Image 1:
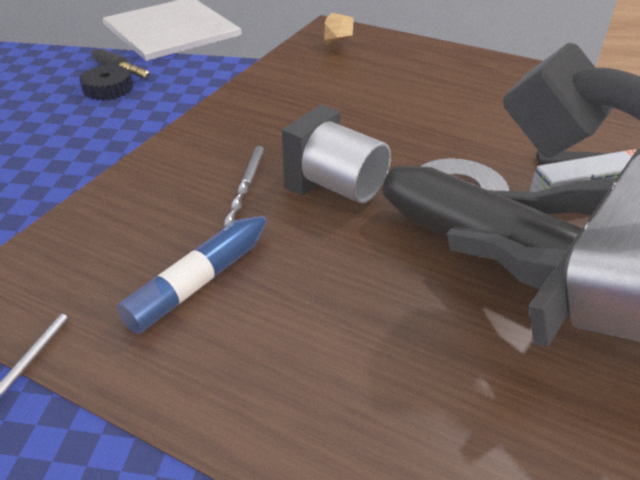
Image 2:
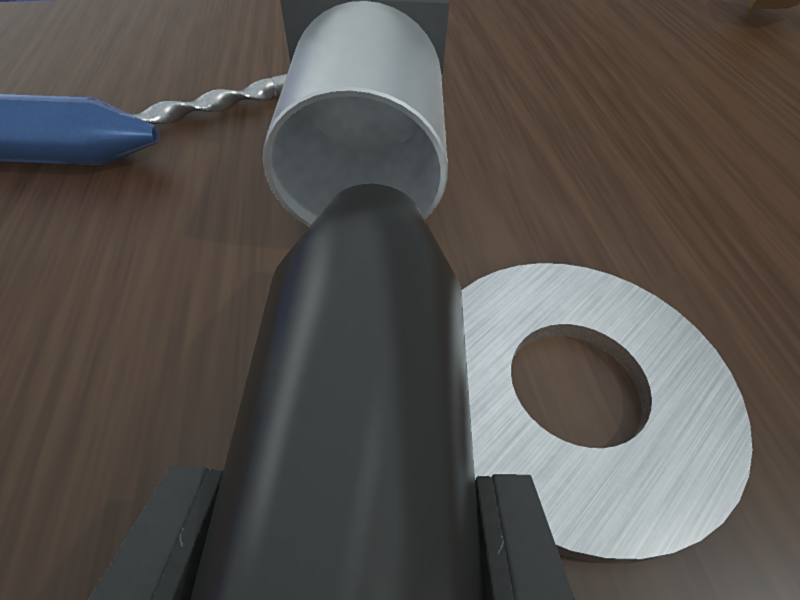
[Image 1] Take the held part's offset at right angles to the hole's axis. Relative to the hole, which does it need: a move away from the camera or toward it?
toward
